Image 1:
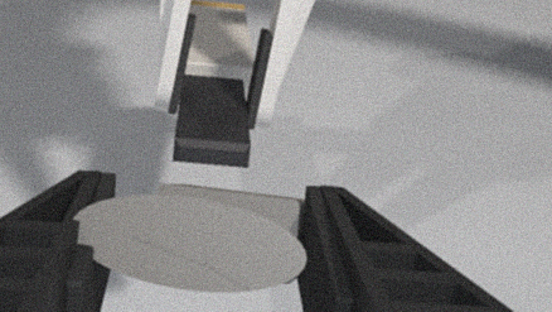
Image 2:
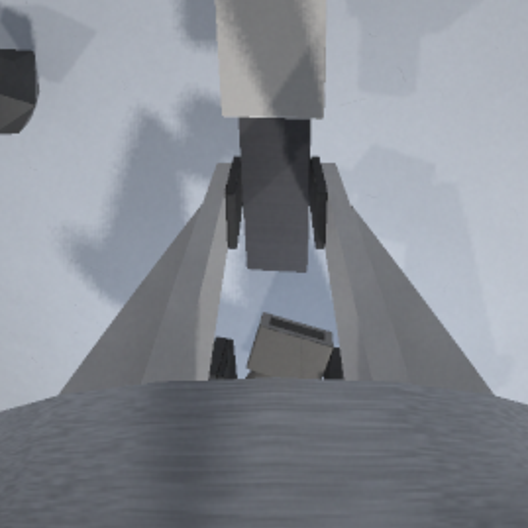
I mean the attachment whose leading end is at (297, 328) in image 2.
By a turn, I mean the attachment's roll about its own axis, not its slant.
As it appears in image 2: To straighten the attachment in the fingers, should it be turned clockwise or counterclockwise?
Clockwise
